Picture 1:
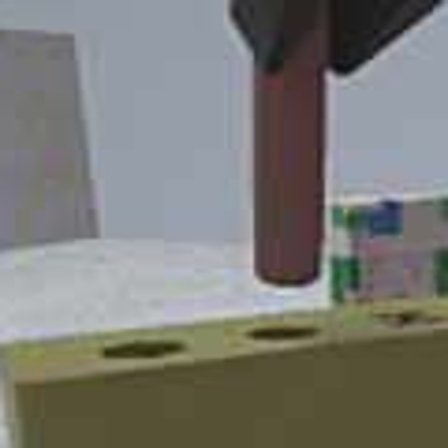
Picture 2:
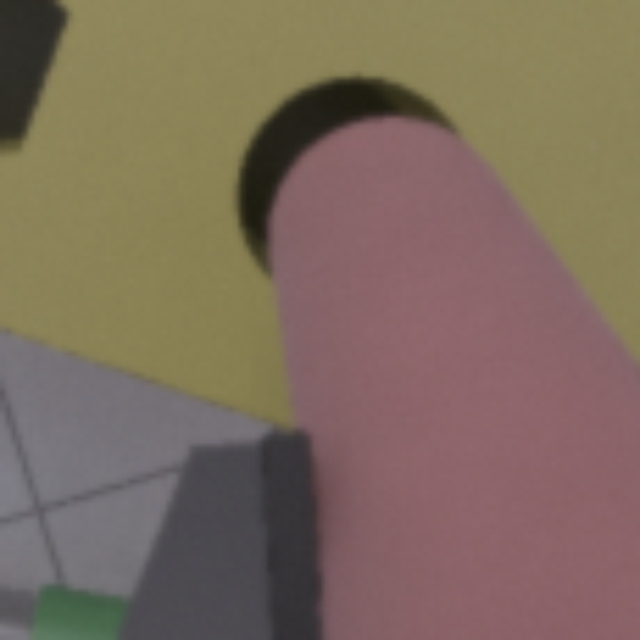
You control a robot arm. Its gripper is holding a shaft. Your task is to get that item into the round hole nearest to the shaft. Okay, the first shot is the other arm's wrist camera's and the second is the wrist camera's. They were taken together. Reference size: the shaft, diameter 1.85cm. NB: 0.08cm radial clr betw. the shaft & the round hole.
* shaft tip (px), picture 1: (288, 280)
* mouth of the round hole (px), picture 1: (284, 332)
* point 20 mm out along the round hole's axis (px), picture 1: (279, 259)
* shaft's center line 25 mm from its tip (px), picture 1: (289, 187)
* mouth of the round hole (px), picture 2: (357, 197)
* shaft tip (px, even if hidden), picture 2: (388, 232)
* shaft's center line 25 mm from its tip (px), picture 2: (423, 317)
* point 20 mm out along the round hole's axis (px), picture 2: (379, 215)
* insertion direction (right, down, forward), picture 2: [-0.10, -0.09, 0.99]
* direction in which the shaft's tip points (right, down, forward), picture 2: [-0.09, -0.22, 0.97]
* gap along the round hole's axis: 14.4 mm
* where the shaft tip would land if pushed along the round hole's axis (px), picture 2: (371, 217)
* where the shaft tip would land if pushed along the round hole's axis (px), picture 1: (292, 332)

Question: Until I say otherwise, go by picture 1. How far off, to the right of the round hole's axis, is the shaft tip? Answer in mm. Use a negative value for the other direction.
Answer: 2.1

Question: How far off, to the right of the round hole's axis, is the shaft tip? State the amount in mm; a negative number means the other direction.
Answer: 2.1

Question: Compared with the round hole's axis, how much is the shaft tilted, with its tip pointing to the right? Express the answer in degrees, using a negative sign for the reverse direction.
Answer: -4

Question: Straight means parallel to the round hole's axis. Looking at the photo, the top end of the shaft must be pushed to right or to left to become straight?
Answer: left

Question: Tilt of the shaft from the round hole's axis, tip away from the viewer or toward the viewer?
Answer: away

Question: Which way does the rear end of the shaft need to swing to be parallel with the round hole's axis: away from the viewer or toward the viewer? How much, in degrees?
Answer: 6 degrees away

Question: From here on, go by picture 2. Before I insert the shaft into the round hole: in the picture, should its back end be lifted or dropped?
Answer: Lifted

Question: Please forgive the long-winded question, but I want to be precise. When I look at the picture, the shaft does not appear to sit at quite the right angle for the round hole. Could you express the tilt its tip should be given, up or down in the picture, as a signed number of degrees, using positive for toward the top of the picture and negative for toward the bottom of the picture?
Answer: -8°
